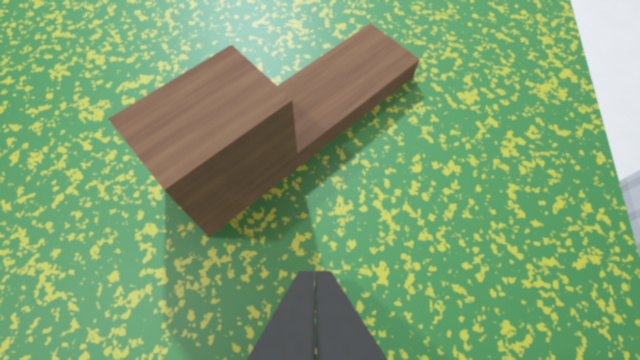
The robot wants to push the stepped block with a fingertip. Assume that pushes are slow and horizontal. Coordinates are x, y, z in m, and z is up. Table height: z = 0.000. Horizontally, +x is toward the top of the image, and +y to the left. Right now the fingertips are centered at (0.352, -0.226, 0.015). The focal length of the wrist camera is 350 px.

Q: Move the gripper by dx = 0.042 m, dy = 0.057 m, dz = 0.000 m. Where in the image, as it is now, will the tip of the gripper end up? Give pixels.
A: (195, 185)

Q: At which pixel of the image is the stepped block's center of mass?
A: (260, 127)

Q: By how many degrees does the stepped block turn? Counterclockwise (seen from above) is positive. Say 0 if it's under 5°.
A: -17
